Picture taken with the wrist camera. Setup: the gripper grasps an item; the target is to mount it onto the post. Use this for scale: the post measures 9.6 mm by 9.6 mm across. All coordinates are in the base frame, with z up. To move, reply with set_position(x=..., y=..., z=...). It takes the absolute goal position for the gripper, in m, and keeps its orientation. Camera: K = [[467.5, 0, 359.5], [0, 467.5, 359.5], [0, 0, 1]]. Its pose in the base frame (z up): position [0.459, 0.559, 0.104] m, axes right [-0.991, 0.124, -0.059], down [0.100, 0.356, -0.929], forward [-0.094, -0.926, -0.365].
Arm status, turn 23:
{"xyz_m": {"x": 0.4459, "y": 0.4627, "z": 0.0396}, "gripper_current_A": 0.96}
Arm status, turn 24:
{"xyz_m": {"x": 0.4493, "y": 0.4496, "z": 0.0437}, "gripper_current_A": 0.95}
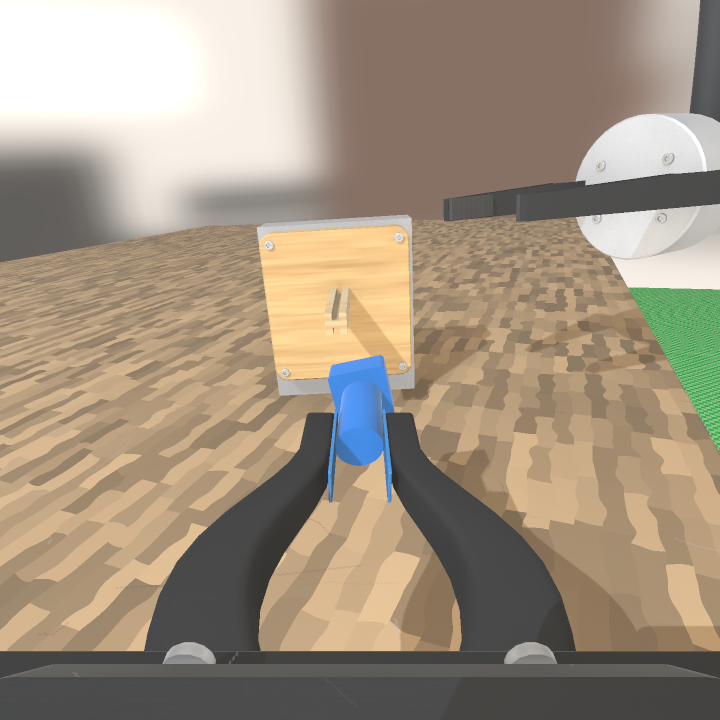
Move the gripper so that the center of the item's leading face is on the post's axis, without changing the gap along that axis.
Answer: set_position(x=0.4604, y=0.4482, z=0.0448)
